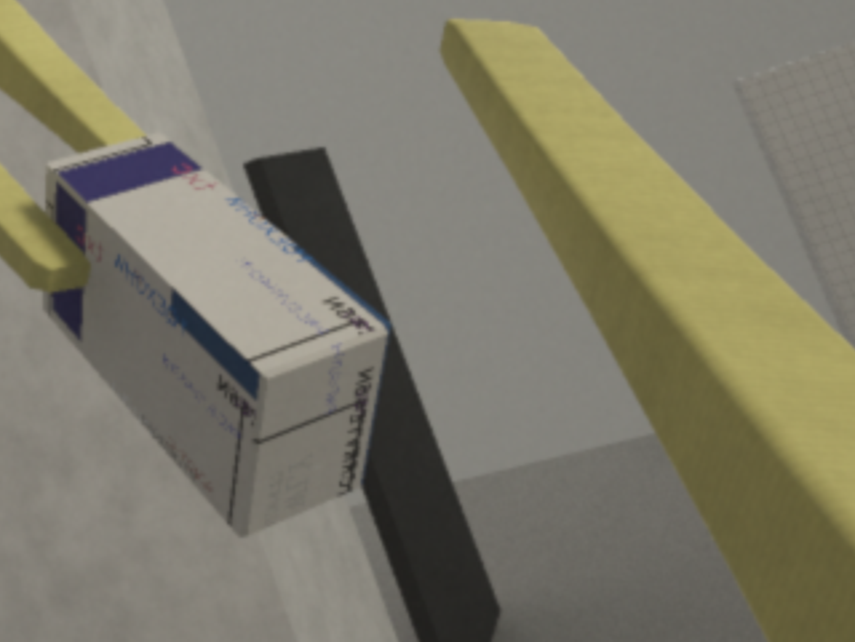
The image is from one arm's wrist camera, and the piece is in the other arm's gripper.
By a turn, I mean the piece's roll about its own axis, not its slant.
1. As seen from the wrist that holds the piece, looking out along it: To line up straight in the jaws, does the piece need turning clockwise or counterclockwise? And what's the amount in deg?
Counterclockwise, 9 degrees
